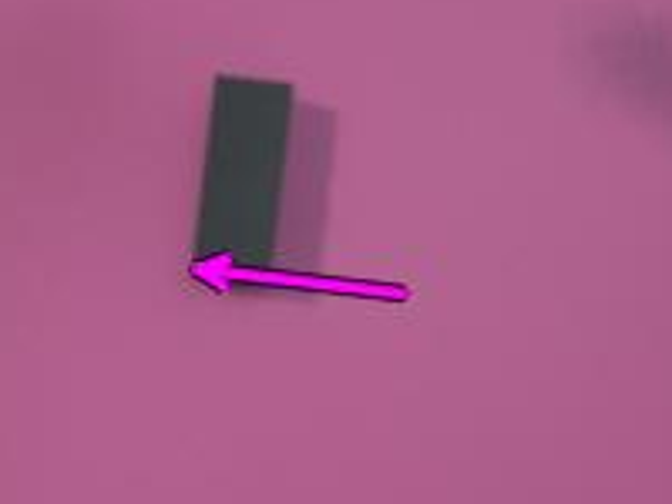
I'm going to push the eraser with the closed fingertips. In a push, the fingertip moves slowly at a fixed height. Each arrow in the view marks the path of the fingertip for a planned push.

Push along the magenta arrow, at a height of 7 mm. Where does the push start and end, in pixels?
From (402, 293) to (198, 269)

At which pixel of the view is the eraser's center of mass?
(242, 182)

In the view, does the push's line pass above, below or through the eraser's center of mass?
Below it

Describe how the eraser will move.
It slides, and turns clockwise by about 45° (seen from above).
